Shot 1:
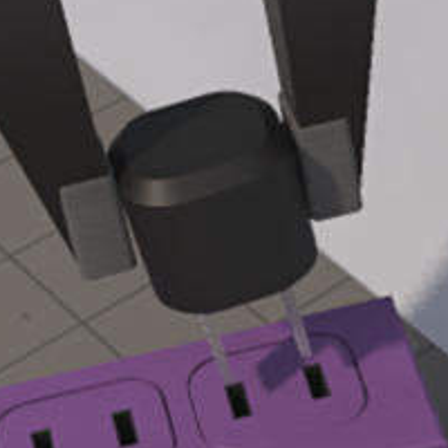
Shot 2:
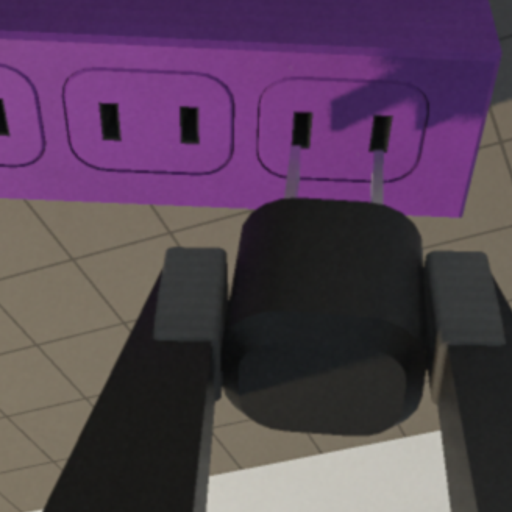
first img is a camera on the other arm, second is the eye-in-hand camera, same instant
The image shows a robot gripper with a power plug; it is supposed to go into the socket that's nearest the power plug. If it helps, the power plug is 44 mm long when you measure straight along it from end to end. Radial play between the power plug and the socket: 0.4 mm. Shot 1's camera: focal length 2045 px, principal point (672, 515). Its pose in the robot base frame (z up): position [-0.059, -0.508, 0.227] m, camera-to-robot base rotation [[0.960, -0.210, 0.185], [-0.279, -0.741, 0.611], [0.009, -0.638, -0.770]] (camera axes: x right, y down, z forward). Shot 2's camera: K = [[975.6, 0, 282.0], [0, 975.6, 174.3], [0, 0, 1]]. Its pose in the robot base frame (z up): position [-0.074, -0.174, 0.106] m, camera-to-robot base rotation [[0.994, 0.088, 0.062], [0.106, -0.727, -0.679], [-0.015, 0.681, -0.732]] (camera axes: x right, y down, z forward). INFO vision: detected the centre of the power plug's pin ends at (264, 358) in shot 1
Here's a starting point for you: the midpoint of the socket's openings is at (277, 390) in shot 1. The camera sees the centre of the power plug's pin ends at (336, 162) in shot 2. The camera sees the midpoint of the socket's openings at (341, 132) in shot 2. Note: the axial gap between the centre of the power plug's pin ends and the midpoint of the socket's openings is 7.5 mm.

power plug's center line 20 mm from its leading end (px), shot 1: (234, 263)
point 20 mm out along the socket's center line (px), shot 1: (259, 301)
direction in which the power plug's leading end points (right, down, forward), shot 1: [0.08, 0.66, 0.75]
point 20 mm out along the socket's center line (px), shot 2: (345, 221)
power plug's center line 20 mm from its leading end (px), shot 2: (330, 252)
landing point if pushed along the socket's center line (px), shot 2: (335, 131)
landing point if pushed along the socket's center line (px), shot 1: (271, 391)
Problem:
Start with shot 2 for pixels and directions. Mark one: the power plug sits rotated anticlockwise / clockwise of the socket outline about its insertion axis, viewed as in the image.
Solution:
anticlockwise
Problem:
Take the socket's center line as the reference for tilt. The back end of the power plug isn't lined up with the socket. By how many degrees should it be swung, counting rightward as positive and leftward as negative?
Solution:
+4°
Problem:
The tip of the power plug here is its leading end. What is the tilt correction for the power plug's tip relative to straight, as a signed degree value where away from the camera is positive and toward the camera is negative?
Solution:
-4°
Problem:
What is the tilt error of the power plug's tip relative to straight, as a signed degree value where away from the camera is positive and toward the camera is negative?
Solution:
+4°
